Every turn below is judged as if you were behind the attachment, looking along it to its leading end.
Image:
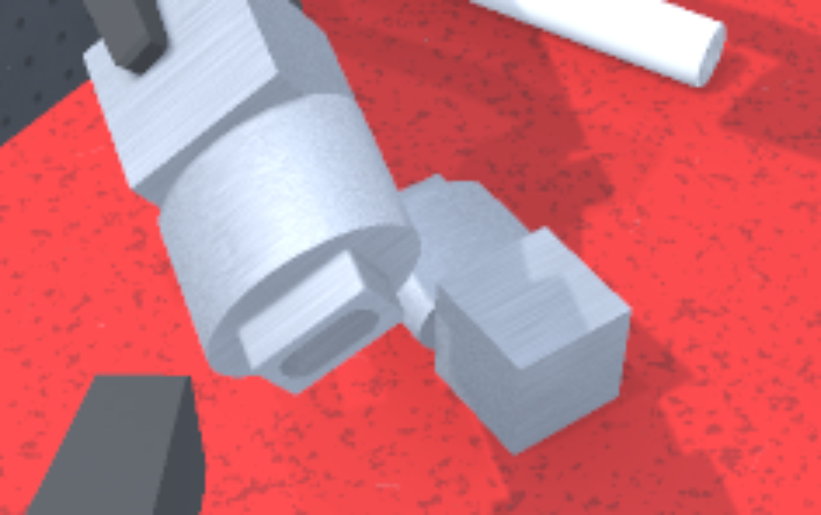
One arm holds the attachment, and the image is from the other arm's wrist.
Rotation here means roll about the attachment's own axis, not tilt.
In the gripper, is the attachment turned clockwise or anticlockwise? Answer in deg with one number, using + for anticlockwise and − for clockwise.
11.1
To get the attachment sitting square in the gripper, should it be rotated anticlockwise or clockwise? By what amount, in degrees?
11.1 degrees clockwise
